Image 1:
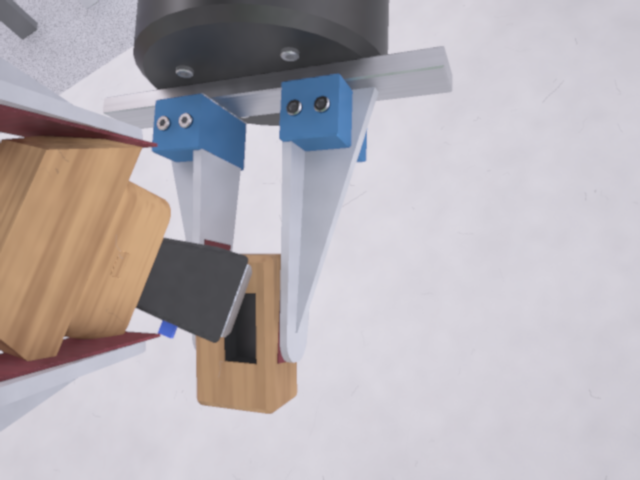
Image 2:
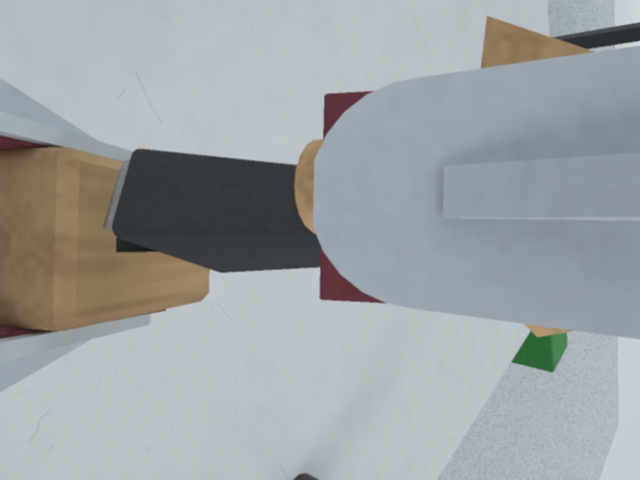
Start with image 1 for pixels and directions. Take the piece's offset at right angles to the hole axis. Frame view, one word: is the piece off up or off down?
up

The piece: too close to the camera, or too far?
Too close

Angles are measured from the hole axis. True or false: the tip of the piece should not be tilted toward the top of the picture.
False

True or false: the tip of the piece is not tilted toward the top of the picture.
True

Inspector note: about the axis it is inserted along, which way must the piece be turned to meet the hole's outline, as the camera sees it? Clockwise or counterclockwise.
counterclockwise

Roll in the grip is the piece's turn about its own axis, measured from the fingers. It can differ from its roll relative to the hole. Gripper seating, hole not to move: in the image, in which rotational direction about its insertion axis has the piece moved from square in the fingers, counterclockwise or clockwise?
Clockwise

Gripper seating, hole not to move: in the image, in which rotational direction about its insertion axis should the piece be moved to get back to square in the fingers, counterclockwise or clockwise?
Counterclockwise
